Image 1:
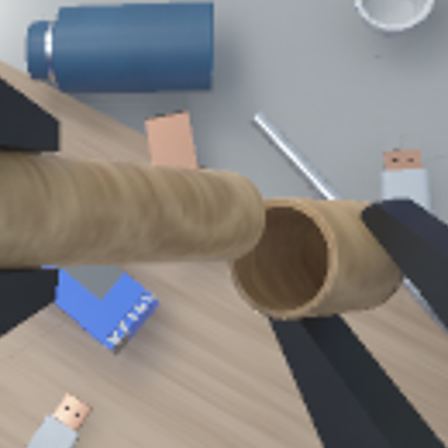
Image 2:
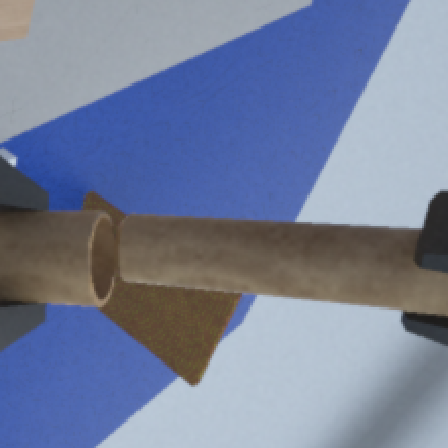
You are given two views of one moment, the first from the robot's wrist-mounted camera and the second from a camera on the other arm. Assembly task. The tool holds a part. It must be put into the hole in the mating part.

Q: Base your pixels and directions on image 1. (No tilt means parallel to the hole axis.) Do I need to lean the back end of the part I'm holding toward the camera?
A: No.
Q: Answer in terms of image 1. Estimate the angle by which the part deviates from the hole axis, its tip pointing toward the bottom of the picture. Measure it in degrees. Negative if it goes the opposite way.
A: 0
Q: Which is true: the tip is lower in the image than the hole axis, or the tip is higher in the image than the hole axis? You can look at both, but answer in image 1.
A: higher
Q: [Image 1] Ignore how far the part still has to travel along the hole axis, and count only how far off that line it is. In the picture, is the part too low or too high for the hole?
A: It's too high in the picture.
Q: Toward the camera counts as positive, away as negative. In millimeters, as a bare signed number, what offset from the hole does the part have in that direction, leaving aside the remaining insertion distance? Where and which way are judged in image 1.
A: -10.7
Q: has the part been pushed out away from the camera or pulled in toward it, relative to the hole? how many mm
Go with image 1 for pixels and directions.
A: pushed out away from the camera, 10.7 mm
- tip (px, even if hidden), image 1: (229, 216)
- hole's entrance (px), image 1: (279, 258)
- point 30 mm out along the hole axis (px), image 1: (191, 262)
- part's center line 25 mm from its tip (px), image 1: (162, 214)
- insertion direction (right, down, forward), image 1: [0.72, -0.01, 0.69]
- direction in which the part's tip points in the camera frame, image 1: [0.67, 0.00, 0.74]
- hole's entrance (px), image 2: (103, 259)
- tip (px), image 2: (122, 246)
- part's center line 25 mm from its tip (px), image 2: (220, 254)
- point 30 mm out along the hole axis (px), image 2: (231, 263)
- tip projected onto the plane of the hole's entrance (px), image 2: (118, 246)
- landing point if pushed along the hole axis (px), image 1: (231, 216)
